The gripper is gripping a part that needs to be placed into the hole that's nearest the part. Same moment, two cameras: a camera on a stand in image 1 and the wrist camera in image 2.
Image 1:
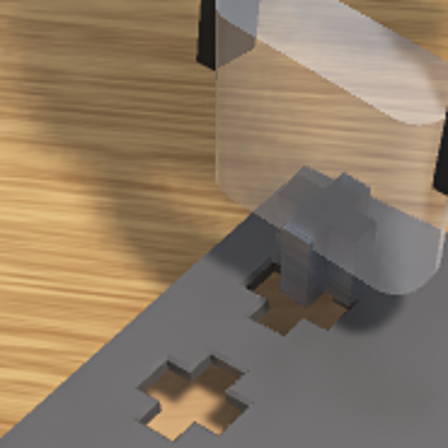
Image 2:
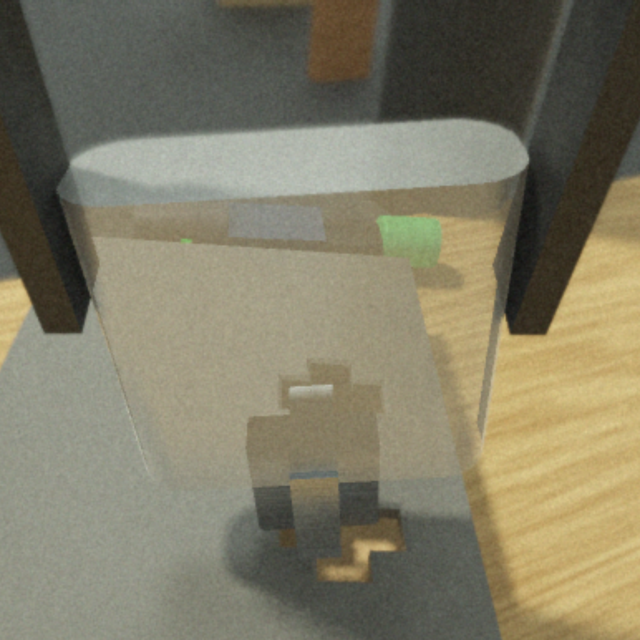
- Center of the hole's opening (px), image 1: [299, 292]
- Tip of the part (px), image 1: [322, 274]
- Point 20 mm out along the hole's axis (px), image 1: [292, 230]
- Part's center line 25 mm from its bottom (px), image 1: [327, 200]
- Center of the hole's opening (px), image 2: [342, 524]
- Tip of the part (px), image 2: [318, 512]
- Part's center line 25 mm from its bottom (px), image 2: [311, 419]
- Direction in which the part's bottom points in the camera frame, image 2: [0.05, 0.74, 0.67]
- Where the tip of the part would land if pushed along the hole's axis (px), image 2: [315, 533]
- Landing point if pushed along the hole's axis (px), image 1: [323, 295]

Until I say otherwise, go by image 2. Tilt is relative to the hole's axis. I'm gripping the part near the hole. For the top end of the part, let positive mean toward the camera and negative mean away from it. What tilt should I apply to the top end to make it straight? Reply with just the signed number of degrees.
-1.6

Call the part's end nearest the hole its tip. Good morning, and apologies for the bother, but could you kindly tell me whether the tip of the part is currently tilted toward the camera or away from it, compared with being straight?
Away

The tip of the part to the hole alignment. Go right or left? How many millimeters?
5.1 mm right

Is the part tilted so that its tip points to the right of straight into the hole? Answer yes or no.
yes

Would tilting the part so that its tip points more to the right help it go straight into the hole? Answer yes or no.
no

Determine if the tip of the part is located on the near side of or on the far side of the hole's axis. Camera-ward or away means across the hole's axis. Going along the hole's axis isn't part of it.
Near side

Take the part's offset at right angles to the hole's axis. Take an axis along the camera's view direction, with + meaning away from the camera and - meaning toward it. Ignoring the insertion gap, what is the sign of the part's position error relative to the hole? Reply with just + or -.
-

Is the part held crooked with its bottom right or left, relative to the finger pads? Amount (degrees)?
4.1° right
